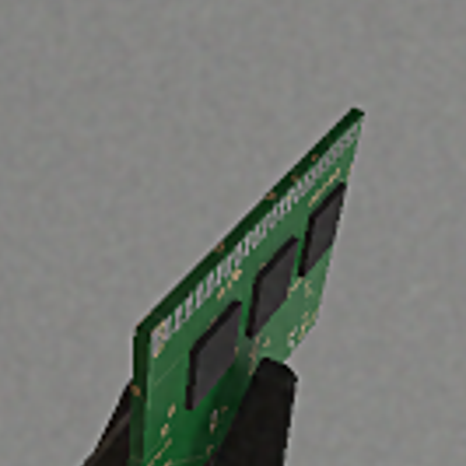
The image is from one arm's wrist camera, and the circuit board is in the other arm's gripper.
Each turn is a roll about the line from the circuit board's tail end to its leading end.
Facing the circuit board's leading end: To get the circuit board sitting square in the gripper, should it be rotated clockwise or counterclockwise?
counterclockwise
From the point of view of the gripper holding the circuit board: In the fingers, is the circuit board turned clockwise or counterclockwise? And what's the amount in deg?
counterclockwise, 12°
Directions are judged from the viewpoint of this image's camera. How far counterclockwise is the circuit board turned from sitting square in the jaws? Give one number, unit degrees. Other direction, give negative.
-12
